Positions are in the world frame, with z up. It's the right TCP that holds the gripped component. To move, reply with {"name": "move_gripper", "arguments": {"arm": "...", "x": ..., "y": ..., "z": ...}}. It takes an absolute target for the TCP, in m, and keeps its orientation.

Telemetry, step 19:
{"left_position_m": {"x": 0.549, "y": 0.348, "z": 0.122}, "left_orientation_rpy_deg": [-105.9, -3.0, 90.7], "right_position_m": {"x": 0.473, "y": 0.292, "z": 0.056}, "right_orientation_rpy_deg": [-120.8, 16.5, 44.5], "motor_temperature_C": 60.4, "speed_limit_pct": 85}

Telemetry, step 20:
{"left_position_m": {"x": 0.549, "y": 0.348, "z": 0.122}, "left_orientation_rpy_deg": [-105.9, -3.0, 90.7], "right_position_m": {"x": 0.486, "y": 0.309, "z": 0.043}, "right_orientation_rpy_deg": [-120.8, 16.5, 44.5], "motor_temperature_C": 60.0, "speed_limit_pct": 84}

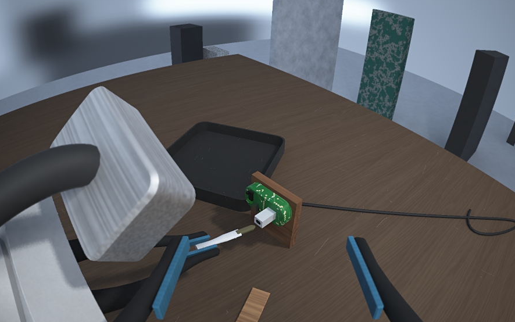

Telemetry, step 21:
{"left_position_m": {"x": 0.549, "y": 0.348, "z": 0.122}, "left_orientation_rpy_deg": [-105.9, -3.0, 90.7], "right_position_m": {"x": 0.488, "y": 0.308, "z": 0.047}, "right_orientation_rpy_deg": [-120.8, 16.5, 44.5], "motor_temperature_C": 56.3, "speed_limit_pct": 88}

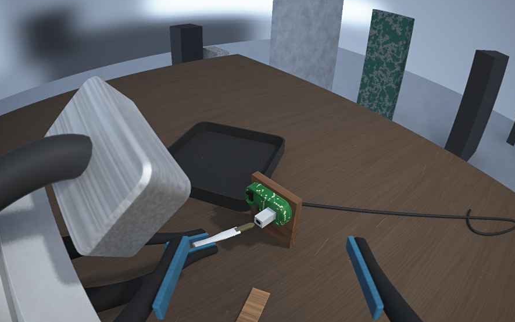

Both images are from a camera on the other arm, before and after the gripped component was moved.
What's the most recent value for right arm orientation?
[-120.8, 16.5, 44.5]
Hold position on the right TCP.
{"name": "move_gripper", "arguments": {"arm": "right", "x": 0.488, "y": 0.308, "z": 0.047}}
